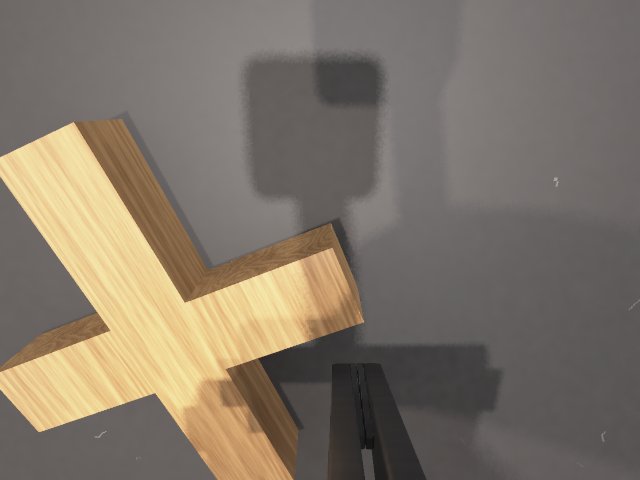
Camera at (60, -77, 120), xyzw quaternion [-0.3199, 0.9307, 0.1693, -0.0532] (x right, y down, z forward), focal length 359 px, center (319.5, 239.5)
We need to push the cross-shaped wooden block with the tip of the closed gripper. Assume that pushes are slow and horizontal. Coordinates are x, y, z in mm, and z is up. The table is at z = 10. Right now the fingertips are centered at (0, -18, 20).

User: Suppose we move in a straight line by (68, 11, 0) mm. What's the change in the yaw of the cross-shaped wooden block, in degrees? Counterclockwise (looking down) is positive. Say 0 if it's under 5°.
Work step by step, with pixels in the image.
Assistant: The push goes from (356, 367) to (164, 279).
In the image, it goes mostly left.
The center of mass is at (182, 329).
The push's line passes above the center of mass.
Pushing left, above the center of mass, turns it counterclockwise.
Answer: 29
